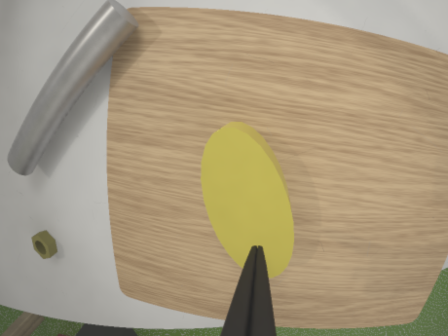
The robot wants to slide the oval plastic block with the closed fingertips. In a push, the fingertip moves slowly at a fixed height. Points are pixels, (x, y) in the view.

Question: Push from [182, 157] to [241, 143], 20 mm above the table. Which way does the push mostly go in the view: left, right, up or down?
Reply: right

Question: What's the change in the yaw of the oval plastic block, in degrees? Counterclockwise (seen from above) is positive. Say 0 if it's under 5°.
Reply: -24
